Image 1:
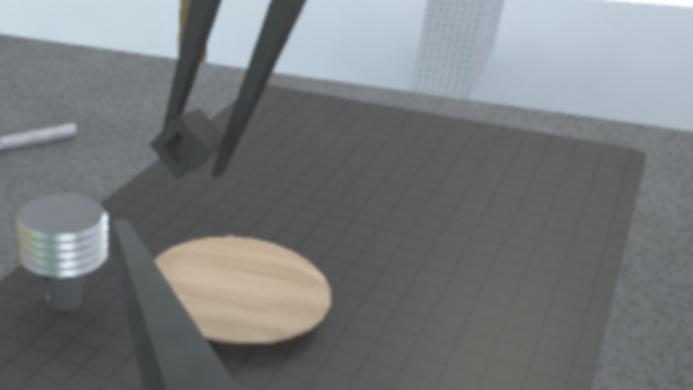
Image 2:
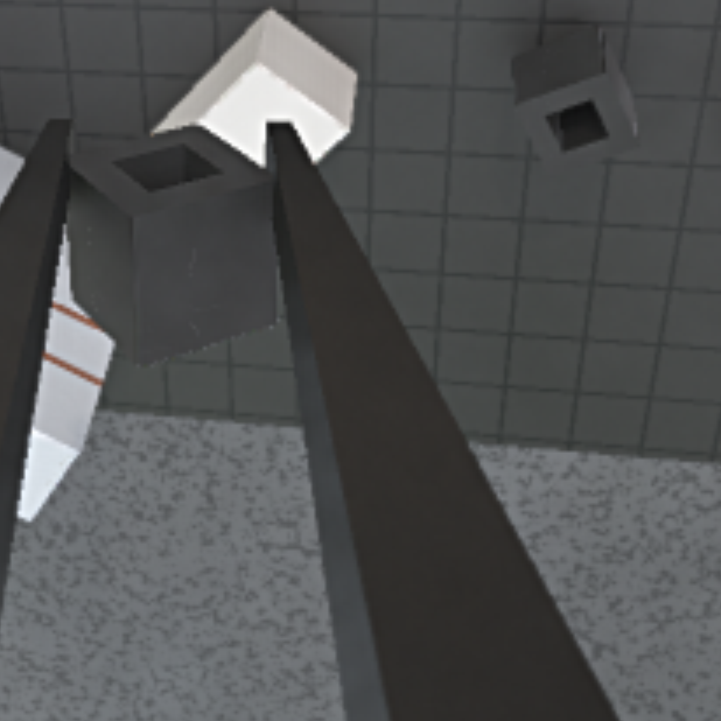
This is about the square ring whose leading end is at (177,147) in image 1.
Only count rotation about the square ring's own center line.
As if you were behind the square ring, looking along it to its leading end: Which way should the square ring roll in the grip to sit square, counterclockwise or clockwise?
clockwise

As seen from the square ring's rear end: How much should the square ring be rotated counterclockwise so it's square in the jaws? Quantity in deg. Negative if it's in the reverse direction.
-28.7
